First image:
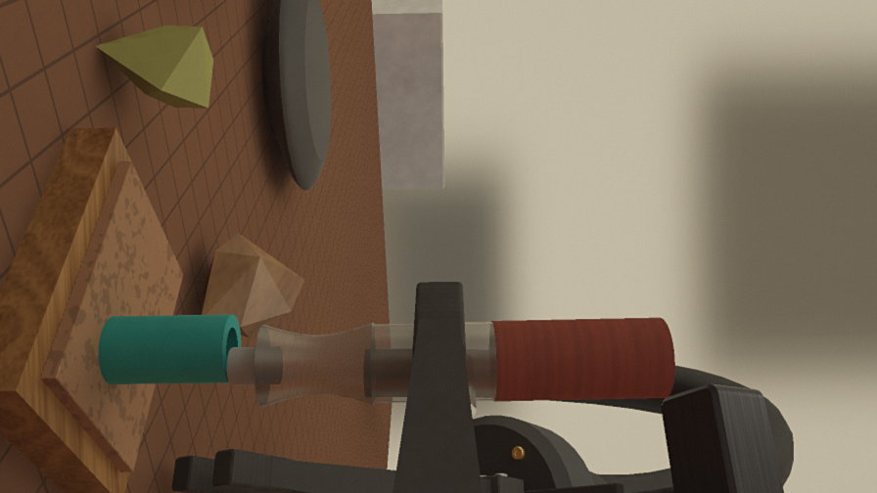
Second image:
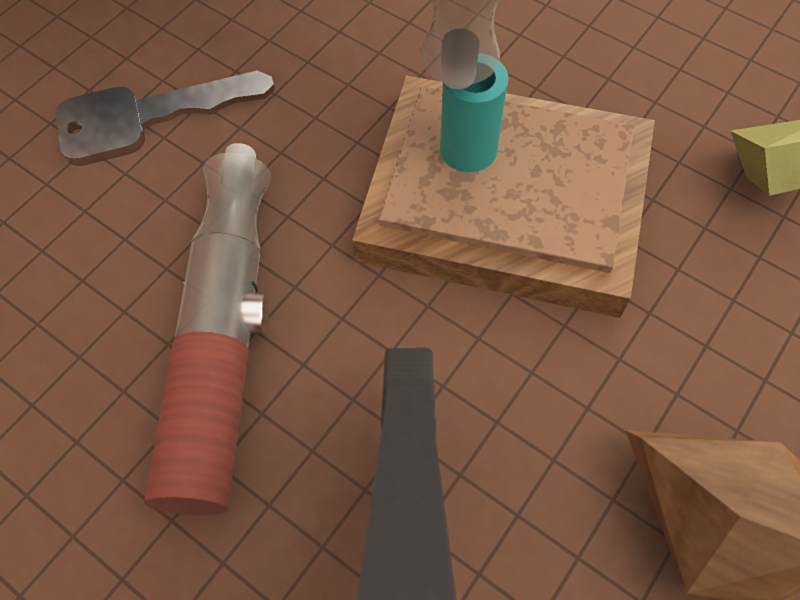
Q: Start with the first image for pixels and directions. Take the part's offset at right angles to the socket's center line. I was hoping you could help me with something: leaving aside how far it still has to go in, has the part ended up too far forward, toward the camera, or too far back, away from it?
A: forward

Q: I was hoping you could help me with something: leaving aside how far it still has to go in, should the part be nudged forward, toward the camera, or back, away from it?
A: back

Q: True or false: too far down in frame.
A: True

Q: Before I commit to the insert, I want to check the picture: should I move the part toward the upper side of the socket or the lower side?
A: Move it toward the upper side in the picture.

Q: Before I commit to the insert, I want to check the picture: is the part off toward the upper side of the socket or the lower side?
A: It's off toward the lower side in the picture.
